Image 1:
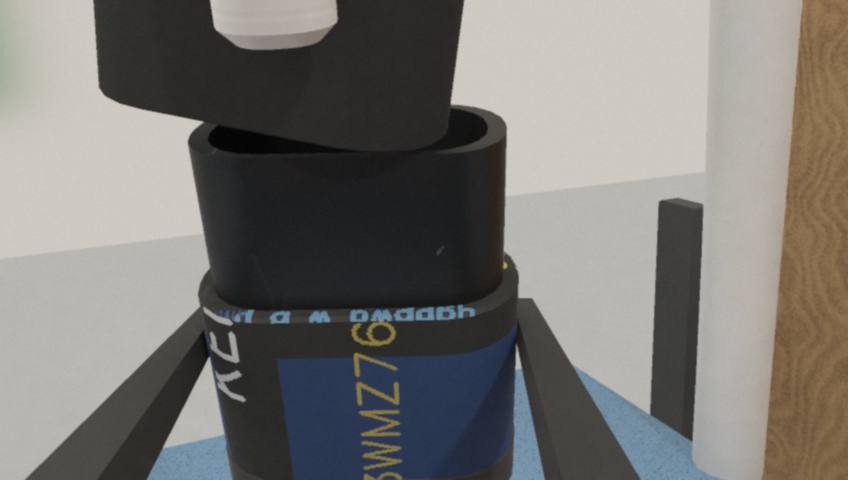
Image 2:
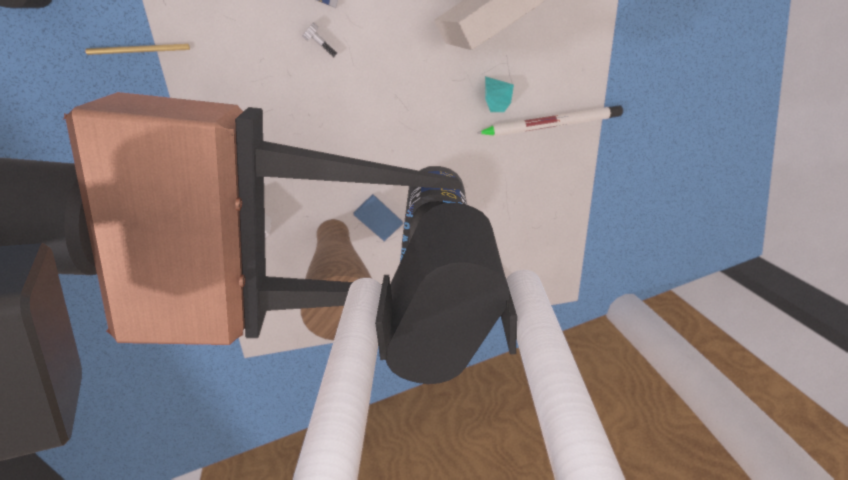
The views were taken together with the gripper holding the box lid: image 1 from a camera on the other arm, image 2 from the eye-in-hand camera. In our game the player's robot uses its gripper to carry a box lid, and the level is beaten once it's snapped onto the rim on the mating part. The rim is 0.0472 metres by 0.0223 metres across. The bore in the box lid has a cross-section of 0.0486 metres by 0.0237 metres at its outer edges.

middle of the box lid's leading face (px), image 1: (275, 105)
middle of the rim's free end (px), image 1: (349, 128)
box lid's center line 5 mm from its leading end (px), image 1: (276, 72)
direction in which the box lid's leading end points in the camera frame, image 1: [-0.12, 0.90, 0.42]
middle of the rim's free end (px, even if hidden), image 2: (433, 282)
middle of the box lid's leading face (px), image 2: (439, 263)
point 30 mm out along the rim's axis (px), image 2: (434, 331)
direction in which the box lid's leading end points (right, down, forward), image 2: [-0.02, -0.56, 0.83]
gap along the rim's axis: 3.7 mm
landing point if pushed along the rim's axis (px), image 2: (439, 258)
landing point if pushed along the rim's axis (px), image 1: (278, 129)
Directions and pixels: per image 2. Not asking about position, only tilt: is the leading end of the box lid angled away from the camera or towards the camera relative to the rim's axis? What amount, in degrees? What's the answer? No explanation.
8.4° towards
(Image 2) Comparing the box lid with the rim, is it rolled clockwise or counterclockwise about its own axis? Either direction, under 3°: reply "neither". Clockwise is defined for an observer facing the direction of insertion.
clockwise
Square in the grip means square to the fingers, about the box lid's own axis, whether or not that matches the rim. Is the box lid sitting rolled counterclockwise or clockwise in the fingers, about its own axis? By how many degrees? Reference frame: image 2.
25.9° clockwise
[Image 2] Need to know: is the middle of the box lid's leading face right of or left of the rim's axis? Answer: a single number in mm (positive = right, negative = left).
2.3
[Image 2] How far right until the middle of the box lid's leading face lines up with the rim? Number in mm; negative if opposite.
-2.3
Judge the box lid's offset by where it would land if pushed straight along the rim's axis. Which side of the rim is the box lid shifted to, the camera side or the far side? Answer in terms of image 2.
The camera side, 10.5 mm.
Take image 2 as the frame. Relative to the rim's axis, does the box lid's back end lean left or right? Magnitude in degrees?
1.3° right
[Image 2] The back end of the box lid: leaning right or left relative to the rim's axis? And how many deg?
1.3° right
